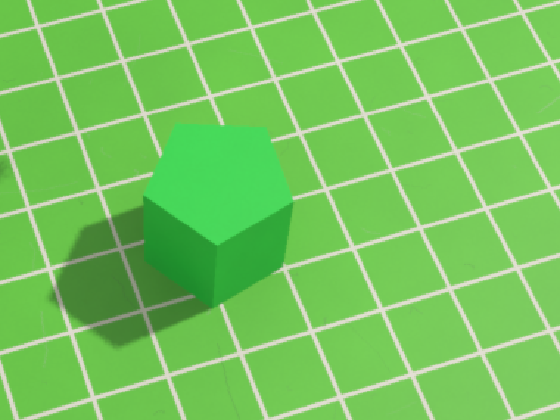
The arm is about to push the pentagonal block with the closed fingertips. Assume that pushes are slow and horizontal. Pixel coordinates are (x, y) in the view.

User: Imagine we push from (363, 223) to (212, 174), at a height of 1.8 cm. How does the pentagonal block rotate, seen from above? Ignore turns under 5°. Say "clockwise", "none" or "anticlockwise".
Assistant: anticlockwise
